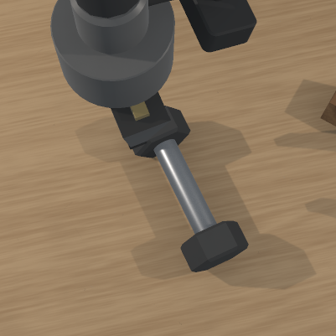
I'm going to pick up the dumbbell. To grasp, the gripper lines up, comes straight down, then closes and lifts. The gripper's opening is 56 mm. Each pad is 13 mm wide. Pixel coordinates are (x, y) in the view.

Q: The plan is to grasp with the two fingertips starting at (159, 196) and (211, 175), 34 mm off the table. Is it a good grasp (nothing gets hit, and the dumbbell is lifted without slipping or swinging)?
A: No
